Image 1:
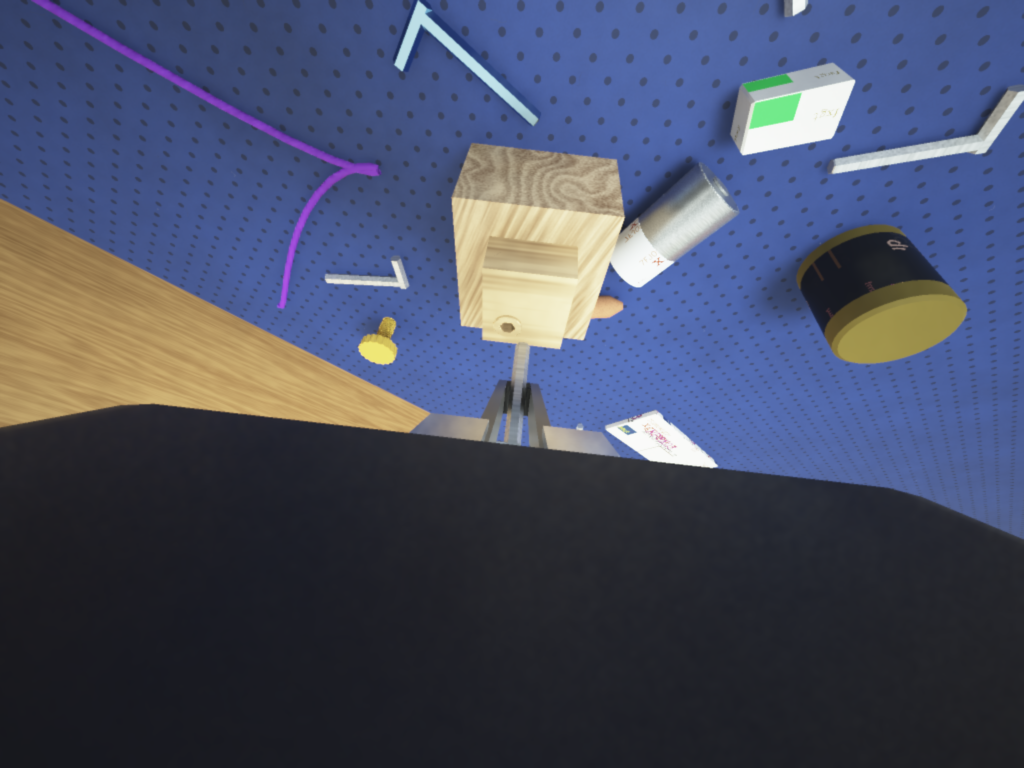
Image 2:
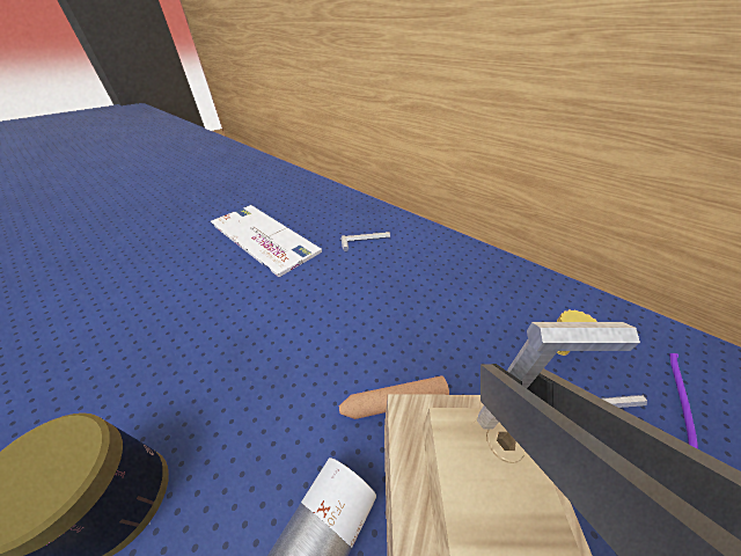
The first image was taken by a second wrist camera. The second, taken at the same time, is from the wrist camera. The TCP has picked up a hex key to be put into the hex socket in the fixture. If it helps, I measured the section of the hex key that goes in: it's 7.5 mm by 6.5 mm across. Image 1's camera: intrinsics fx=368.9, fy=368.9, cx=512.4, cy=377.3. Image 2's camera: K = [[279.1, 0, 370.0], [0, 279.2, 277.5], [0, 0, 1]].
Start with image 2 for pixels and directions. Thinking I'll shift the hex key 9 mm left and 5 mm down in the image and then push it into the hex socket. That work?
Not yet. That move goes the wrong way. Shift the hex key 9 mm right and 5 mm down in the image. Then slide it straight in.
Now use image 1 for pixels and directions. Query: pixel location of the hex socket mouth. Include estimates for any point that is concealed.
[507, 327]
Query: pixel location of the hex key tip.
[522, 345]
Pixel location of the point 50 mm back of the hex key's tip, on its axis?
[513, 431]
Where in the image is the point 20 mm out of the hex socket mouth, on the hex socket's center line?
[503, 357]
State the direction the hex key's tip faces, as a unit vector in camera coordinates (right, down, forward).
[0.10, -0.81, 0.58]
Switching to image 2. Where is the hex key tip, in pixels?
[485, 421]
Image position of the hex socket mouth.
[506, 440]
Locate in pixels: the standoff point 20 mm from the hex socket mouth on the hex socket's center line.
[525, 421]
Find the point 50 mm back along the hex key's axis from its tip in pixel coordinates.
[534, 355]
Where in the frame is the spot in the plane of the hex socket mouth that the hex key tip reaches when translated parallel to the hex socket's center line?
[481, 427]
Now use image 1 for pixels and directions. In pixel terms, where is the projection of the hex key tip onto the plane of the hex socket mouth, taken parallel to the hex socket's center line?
[523, 336]
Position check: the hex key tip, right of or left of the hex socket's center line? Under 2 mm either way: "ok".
right
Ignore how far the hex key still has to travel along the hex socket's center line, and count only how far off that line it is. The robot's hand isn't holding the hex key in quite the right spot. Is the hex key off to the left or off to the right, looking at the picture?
It's off to the right.
